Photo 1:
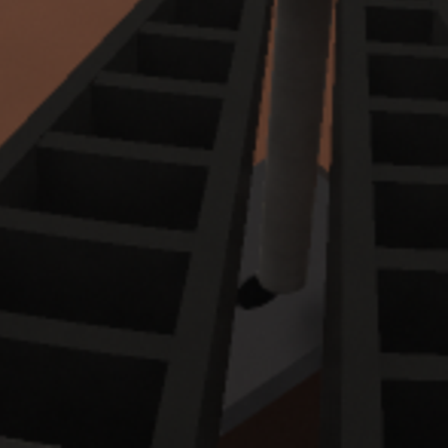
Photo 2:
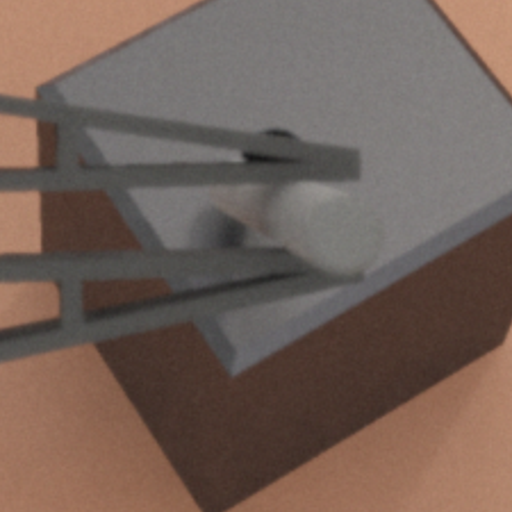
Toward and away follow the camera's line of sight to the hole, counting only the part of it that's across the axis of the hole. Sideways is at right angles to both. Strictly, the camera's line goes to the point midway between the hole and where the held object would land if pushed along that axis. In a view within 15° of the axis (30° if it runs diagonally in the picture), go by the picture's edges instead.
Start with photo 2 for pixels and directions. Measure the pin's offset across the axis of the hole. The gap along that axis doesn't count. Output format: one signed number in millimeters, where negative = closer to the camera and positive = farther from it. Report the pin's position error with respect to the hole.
-6.2
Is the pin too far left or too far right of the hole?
left
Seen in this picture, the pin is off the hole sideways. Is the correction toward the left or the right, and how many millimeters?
Toward the right, 3.6 mm
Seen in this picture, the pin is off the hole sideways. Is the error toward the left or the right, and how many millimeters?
Toward the left, 3.6 mm
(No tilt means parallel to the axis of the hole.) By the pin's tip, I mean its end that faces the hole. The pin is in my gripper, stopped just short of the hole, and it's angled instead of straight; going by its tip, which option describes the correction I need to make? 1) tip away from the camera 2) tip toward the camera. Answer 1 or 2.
2
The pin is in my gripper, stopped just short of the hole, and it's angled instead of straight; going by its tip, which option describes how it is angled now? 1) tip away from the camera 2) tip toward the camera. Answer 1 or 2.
1
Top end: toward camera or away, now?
toward
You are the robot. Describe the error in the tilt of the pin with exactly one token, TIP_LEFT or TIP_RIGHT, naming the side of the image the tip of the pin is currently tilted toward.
TIP_LEFT
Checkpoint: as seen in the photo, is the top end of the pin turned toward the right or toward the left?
right
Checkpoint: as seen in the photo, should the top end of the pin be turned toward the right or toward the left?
left
